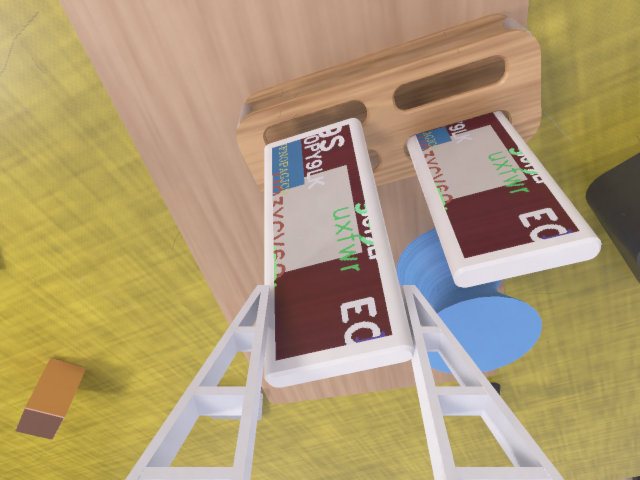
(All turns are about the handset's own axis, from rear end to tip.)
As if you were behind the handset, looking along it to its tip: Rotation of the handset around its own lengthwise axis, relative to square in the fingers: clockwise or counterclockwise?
Counterclockwise
